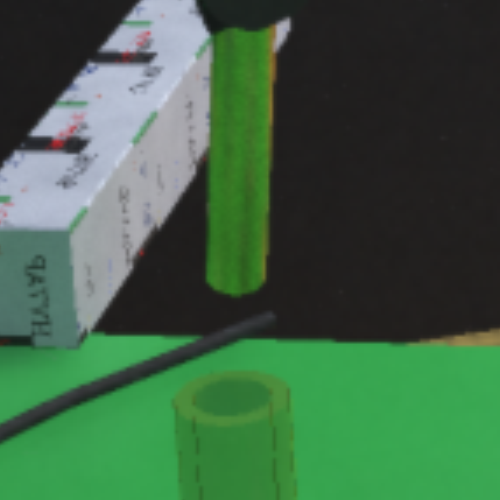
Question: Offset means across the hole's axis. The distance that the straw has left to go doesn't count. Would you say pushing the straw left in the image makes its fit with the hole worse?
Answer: No

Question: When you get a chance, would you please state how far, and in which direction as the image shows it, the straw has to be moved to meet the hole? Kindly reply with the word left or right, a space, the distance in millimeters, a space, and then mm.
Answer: left 1.7 mm

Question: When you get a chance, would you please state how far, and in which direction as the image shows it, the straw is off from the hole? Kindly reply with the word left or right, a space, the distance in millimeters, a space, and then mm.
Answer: right 1.7 mm

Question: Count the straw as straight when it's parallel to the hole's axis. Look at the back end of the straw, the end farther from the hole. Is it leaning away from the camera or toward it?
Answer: Toward it

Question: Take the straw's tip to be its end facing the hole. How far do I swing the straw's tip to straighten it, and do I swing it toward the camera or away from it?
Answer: 17.5°, toward the camera

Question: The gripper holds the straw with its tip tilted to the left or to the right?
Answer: The tip is tilted to the left.

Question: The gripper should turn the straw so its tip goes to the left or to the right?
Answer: So the tip goes to the right.

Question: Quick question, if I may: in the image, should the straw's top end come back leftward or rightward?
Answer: It should come back 4.1° leftward.
